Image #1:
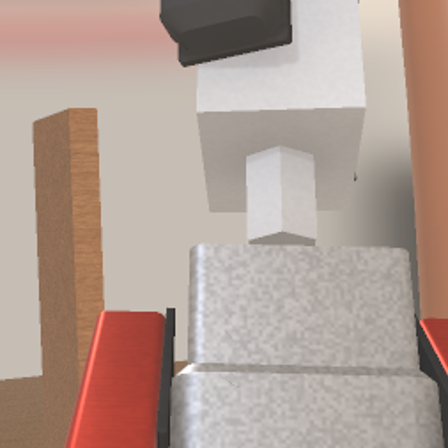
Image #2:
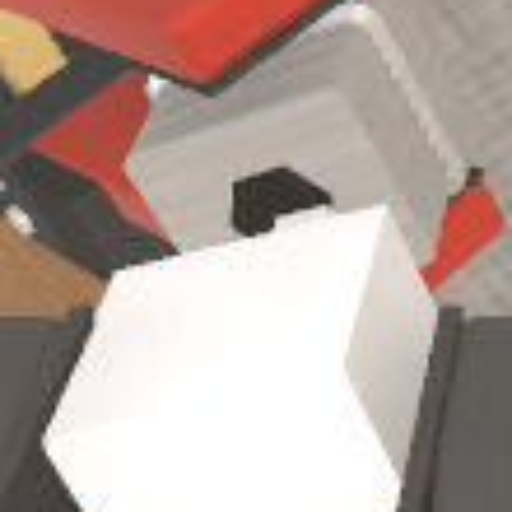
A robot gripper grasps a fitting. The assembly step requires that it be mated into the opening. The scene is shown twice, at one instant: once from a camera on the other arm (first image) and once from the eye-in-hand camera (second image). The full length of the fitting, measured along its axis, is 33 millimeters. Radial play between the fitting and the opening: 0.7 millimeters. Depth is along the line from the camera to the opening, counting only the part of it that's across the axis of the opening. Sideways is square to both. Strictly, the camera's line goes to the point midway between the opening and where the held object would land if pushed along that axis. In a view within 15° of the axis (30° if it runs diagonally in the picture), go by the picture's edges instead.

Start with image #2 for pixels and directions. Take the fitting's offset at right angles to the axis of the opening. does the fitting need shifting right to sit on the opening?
no

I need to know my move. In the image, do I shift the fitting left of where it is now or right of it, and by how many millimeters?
Left of it, 4 mm

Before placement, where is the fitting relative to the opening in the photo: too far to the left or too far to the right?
It's too far to the right.

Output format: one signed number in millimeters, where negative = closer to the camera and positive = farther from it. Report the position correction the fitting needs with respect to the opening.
4

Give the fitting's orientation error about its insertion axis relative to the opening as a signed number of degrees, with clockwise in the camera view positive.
5°

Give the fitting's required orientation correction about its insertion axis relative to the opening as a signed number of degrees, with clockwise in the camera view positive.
-5°
